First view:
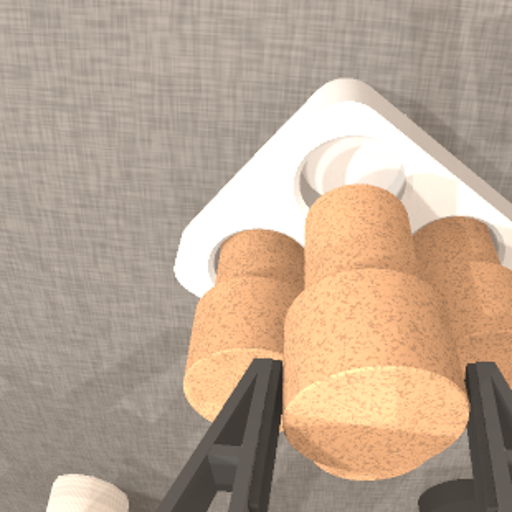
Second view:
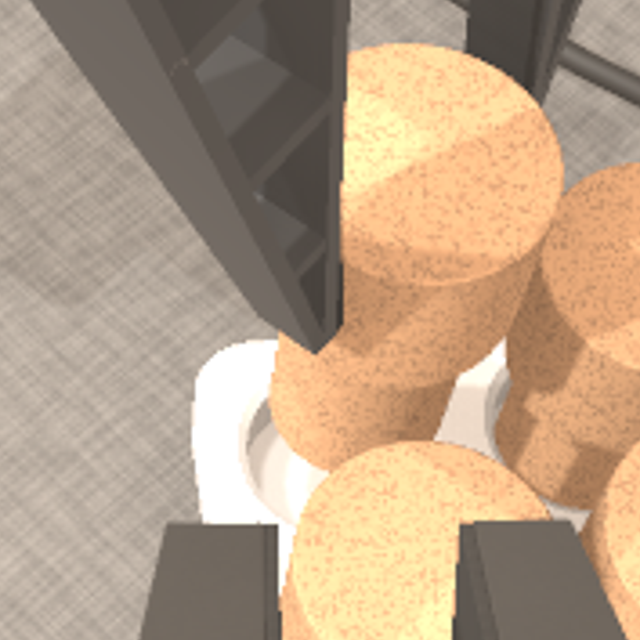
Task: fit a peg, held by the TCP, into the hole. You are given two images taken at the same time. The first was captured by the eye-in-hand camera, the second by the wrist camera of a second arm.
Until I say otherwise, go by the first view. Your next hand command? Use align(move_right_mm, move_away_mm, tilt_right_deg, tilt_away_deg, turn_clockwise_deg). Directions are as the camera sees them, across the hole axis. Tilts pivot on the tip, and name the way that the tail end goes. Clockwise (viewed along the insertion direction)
align(0.0, -1.1, 0, 0, 0)
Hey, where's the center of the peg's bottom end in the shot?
(357, 226)
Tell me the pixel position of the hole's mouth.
(353, 187)
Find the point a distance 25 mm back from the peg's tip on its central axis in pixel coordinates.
(362, 283)
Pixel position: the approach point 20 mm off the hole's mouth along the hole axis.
(356, 224)
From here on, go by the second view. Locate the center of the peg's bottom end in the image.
(356, 399)
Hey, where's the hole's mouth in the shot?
(339, 445)
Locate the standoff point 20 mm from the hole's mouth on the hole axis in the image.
(351, 394)
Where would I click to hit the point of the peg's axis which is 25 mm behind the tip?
(375, 327)
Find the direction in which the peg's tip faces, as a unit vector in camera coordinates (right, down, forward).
[-0.06, 0.42, 0.91]
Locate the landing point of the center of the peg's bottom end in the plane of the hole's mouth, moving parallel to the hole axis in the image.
(343, 448)
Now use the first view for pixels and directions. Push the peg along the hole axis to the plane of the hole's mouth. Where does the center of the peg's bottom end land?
(353, 190)
